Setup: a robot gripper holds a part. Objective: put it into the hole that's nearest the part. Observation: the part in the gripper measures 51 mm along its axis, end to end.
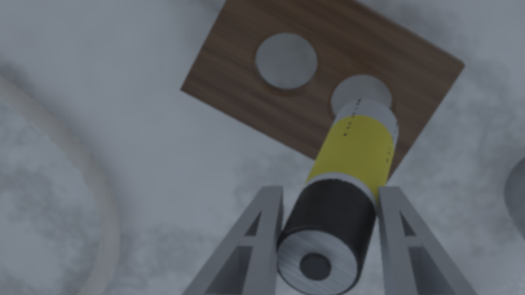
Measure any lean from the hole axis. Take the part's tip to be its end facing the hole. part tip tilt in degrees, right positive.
12

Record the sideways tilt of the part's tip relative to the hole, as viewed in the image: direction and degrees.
Right, 12°

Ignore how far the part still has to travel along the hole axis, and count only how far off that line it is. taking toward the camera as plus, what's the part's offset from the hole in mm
+2.1 mm

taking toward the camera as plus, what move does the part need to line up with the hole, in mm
-2.1 mm

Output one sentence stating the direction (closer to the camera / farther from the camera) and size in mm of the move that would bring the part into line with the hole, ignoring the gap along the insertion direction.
Move it 2.1 mm farther from the camera.
